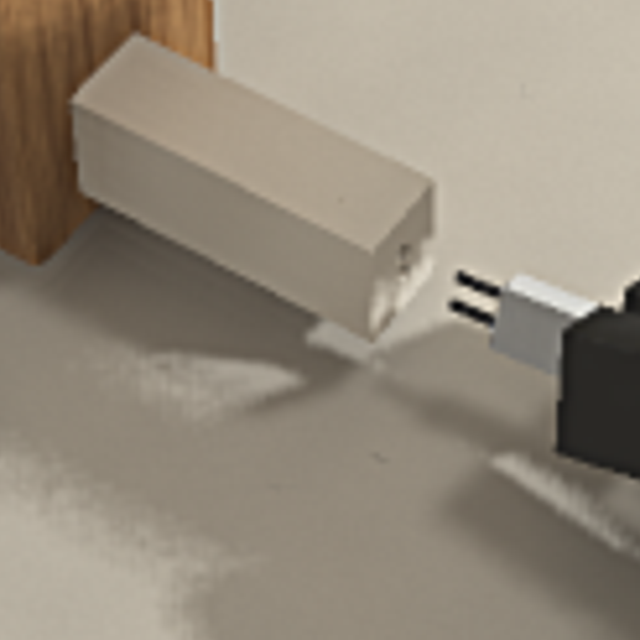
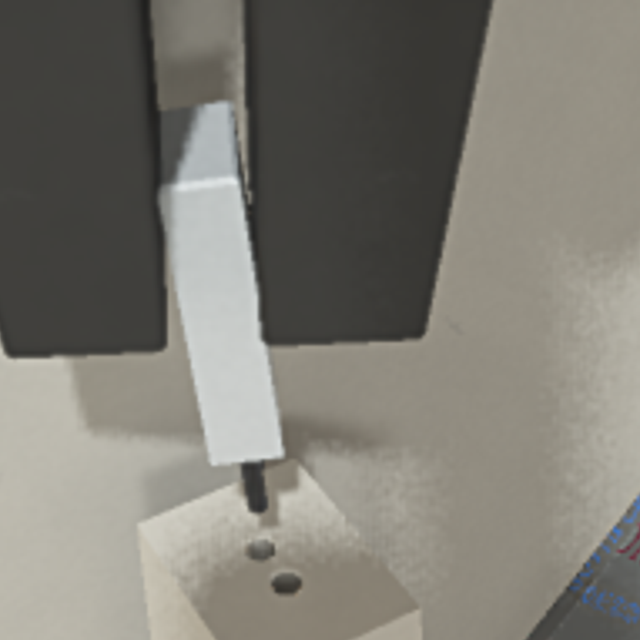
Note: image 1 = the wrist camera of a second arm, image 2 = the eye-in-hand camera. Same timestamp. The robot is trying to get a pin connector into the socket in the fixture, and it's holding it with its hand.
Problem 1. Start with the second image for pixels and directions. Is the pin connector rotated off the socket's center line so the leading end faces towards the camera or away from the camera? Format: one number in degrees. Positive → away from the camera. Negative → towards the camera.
3
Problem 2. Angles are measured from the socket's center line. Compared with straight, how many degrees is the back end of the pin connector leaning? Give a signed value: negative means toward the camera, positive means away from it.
-3°
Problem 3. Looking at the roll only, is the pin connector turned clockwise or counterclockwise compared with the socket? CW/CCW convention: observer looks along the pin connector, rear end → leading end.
clockwise
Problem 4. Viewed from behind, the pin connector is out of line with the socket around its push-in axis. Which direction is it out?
Clockwise
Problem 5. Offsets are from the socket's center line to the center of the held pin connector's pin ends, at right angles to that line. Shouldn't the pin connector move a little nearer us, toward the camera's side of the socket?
Yes
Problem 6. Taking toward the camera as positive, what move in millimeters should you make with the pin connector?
0.7 mm
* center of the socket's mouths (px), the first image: [403, 262]
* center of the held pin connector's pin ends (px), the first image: [453, 290]
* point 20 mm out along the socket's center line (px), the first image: [554, 338]
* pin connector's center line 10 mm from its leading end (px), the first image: [532, 322]
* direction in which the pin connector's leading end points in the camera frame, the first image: [-0.89, -0.34, 0.31]
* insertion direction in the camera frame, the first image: [-0.84, -0.40, 0.36]
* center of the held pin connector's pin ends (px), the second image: [256, 486]
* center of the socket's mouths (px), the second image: [273, 564]
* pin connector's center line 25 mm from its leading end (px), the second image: [202, 181]
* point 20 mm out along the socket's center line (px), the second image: [257, 330]
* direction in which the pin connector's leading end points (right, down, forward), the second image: [0.16, 0.82, 0.55]
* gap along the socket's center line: 6.5 mm
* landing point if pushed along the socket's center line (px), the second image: [261, 557]
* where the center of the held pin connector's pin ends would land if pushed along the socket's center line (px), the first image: [405, 265]
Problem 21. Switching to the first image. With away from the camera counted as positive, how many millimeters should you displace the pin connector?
-1.0 mm
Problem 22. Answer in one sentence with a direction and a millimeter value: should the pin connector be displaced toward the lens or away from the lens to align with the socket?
It should be displaced 1.0 mm toward the lens.
